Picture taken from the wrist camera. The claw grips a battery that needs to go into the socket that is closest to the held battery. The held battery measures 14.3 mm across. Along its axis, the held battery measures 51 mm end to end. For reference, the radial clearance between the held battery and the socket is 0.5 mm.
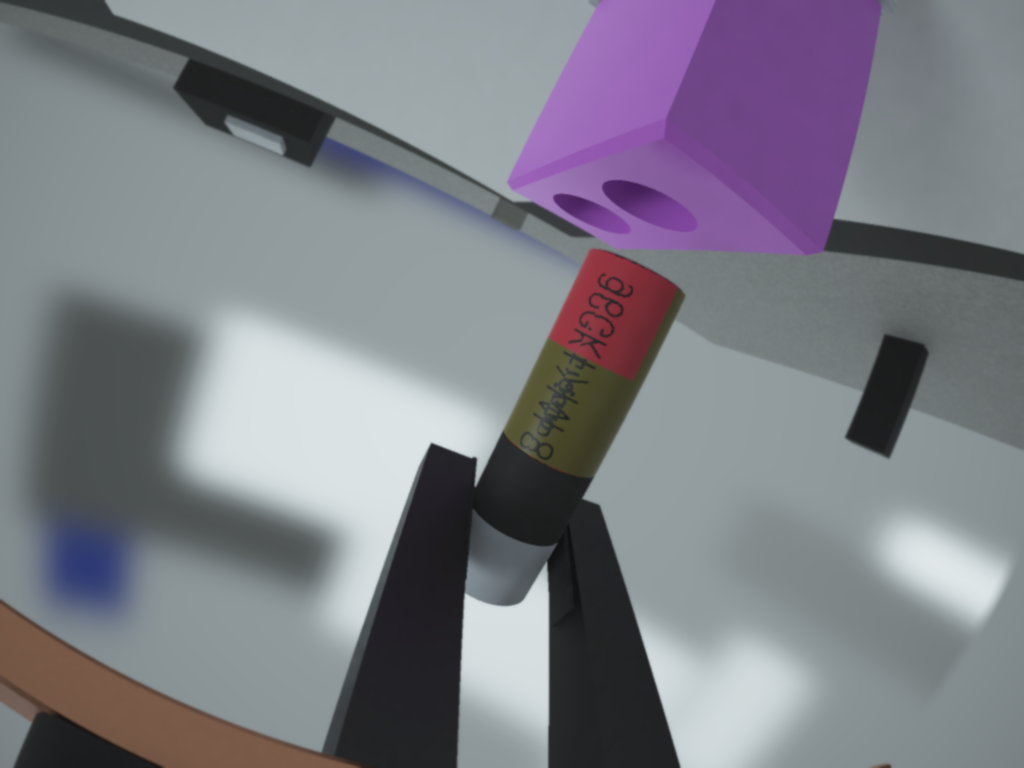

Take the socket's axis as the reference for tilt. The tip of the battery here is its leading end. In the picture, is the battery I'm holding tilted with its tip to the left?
No
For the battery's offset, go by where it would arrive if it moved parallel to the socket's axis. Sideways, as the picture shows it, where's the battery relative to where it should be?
Too far right
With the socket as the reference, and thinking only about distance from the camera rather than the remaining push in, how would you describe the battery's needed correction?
Further from the camera
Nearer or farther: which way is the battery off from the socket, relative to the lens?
Nearer
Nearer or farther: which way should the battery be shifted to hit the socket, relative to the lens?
Farther
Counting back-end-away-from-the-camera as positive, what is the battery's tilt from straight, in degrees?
4.4 degrees
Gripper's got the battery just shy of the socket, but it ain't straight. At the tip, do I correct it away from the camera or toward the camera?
Away
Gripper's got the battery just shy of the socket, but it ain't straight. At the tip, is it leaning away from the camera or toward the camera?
Toward
